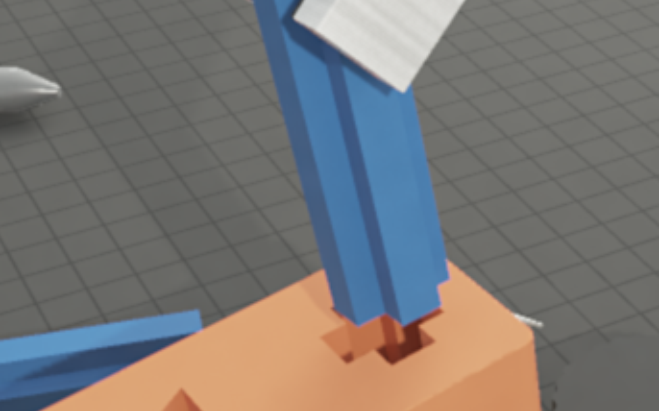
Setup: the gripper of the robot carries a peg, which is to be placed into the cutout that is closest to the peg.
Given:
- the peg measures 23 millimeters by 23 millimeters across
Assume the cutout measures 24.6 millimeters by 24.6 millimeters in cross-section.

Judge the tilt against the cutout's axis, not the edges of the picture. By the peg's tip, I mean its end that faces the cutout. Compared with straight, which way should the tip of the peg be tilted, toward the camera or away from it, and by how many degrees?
Away from the camera, 7°
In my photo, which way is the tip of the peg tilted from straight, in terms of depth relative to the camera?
Toward the camera
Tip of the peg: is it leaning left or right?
Right.
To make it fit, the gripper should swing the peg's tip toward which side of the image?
Left
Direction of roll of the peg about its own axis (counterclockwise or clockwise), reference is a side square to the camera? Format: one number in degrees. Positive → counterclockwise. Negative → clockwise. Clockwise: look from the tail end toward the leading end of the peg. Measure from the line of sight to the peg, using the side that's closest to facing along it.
+25
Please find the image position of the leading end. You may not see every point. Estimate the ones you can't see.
x=392, y=294
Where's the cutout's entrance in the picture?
x=382, y=324
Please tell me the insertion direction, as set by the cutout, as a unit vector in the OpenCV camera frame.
[0.08, 0.71, 0.69]
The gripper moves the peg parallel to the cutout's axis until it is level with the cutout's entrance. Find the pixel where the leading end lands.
x=398, y=323
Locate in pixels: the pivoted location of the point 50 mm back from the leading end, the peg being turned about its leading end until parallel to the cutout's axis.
x=353, y=87
